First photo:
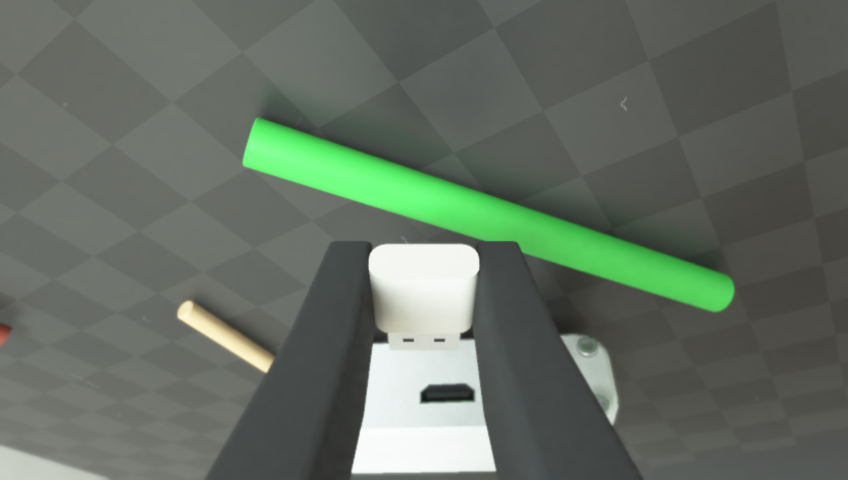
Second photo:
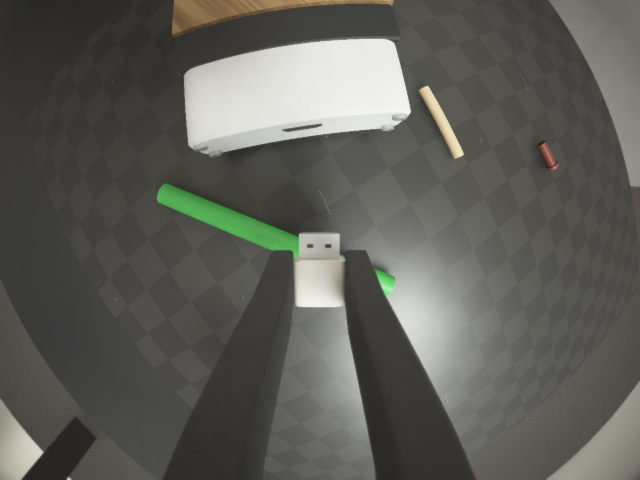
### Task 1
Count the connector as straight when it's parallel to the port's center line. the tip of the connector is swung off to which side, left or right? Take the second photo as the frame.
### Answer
right
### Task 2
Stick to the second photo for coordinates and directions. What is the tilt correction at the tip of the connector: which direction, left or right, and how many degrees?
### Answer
Left, 8.5°
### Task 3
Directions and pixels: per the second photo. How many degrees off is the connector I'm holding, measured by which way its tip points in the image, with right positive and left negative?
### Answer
8.5°
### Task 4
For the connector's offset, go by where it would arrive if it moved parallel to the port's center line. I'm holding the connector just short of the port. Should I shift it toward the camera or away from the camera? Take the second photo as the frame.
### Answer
I should shift it away from the camera.
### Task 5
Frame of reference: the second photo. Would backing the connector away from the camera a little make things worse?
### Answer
No
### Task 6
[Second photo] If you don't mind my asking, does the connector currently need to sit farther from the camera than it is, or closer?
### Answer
farther
